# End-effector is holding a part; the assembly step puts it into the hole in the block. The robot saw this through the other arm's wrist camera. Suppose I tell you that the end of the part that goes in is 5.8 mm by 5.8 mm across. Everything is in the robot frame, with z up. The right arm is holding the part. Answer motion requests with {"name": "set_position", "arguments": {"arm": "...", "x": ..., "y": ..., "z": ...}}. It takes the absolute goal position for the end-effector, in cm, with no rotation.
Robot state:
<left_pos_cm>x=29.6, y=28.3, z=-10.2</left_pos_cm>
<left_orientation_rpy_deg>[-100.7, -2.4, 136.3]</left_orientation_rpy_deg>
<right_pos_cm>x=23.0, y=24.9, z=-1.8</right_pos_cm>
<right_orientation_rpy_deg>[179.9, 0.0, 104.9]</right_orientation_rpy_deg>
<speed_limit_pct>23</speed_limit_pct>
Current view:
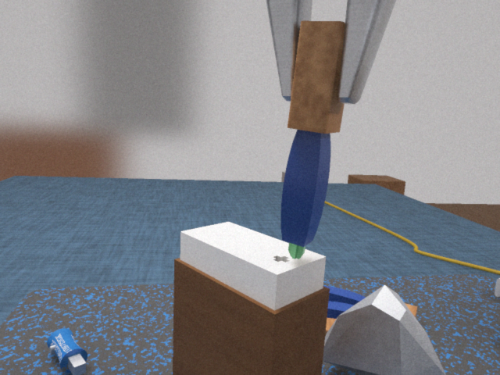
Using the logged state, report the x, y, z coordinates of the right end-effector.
x=23.0, y=24.9, z=-1.8
